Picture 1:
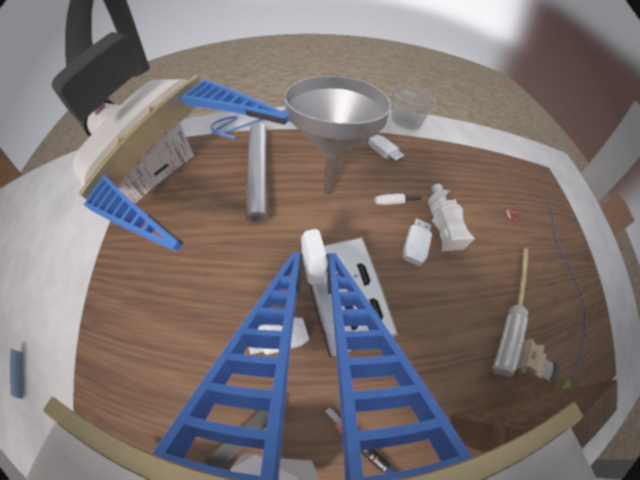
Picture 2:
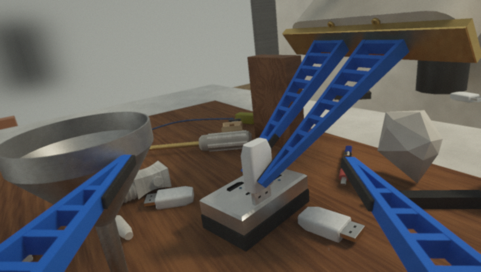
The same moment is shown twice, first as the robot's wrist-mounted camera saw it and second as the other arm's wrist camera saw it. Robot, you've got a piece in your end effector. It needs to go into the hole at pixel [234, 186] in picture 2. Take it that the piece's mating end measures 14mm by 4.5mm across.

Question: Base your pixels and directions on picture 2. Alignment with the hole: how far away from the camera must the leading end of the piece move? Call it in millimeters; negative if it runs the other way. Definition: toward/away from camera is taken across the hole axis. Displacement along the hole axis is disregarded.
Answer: 26.2
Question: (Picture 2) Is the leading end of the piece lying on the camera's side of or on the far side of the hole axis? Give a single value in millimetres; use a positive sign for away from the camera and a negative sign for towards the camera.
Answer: -26.2
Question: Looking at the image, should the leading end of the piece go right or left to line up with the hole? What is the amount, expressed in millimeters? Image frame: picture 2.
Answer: Left, 15.5 mm
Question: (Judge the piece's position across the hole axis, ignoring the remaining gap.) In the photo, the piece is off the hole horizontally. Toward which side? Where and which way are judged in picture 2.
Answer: The right side
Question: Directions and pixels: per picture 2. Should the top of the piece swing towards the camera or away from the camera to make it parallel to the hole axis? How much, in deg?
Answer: 0°
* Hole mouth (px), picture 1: x=364, y=274
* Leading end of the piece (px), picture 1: x=313, y=273
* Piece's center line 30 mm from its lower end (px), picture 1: x=314, y=250
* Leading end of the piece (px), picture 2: x=260, y=199
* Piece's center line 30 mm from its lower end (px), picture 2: x=256, y=153
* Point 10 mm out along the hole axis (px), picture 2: x=233, y=172
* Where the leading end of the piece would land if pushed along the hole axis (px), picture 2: x=261, y=203
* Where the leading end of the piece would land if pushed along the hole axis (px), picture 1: x=313, y=275
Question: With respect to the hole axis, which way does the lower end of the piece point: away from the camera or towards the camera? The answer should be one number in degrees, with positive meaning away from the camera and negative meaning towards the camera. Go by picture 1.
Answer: 0
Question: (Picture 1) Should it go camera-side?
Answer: No.
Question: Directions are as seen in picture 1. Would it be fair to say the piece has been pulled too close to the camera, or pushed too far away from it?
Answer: pulled
